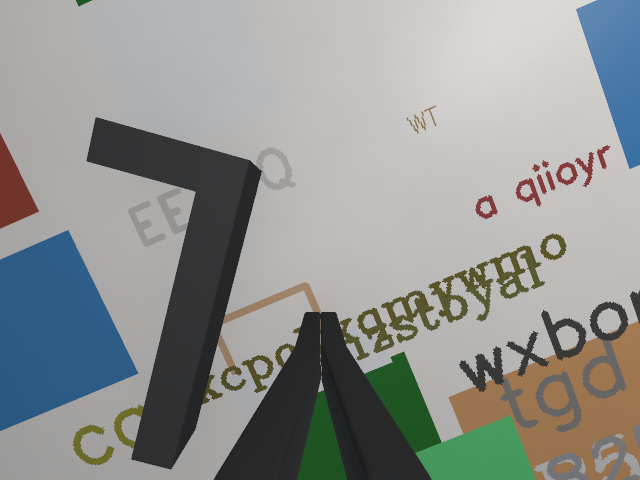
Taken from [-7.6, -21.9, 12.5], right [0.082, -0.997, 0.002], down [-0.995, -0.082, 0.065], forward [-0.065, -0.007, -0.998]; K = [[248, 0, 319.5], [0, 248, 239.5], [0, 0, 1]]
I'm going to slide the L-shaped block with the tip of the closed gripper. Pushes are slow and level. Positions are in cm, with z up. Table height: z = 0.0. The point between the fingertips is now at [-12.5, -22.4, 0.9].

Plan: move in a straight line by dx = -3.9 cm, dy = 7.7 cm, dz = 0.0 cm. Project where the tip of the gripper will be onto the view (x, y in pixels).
[155, 392]

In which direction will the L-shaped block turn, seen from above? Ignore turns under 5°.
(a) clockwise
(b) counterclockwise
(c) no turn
a

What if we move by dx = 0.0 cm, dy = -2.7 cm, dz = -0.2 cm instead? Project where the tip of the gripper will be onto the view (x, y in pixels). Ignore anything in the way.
[376, 329]

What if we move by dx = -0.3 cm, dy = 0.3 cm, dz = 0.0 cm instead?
[314, 333]

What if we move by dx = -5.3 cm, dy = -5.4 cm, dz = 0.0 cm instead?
[420, 440]

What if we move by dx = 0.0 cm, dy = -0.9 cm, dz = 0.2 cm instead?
[340, 330]
